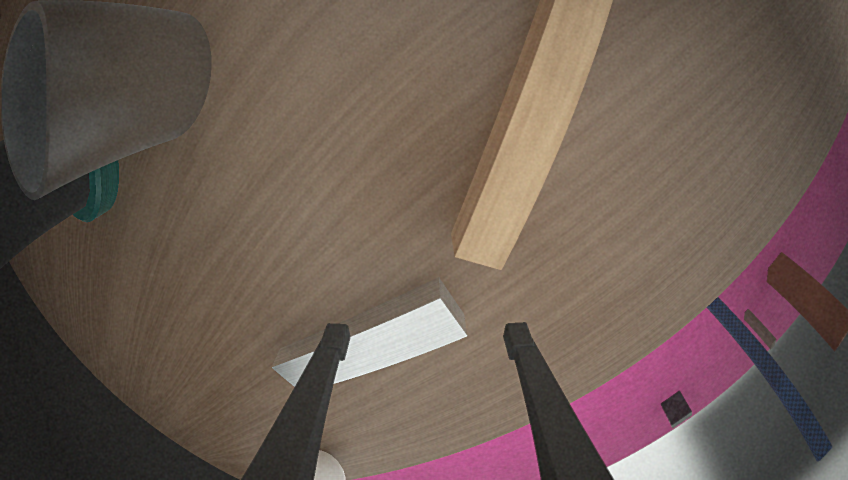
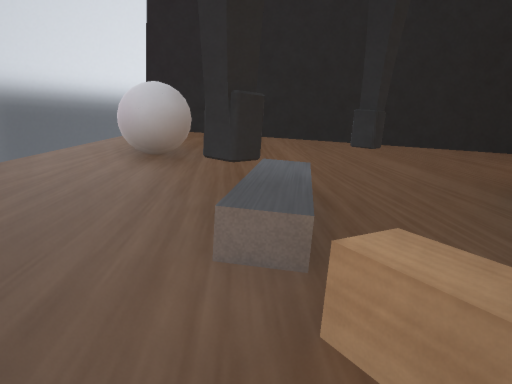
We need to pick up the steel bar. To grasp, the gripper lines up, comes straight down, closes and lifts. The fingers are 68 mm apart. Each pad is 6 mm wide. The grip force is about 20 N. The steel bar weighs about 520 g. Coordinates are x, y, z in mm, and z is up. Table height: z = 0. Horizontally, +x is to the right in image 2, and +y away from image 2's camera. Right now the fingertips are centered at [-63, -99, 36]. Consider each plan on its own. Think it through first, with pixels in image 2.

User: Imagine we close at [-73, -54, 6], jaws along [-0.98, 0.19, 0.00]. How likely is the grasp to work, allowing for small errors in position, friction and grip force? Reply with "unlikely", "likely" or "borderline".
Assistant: Open fingertips: [197, 197] and [348, 215]
Their height above the table: 6 mm
Way in: clear.
The fingers overlap it by 12 mm from their tips.
Width at the pads: 29 mm
Once gripped, the pads press on it head-on.
Weight: about 520 g
Center of mass: [277, 195], 11 mm horizontally from the middle of where it's gripped
The pads can hold that.
Answer: likely

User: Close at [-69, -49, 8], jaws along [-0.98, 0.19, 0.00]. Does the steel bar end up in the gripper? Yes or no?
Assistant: Open fingertips: [207, 192] and [355, 209]
Their height above the table: 8 mm
Way in: clear.
The fingers overlap it by 10 mm from their tips.
Width at the pads: 29 mm
Once gripped, the pads press on it head-on.
Weight: about 520 g
Center of mass: [277, 195], 6 mm horizontally from the middle of where it's gripped
The pads can hold that.
Answer: Yes

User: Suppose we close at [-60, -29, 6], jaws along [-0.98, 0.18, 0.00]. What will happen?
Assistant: Open fingertips: [230, 188] and [362, 202]
Their height above the table: 6 mm
Way in: clear.
The fingers overlap it by 12 mm from their tips.
Width at the pads: 29 mm
Once gripped, the pads press on it head-on.
Weight: about 520 g
Center of mass: [277, 195], 16 mm horizontally from the middle of where it's gripped
The pads can hold that.
Answer: It's held firmly, and lifts cleanly.
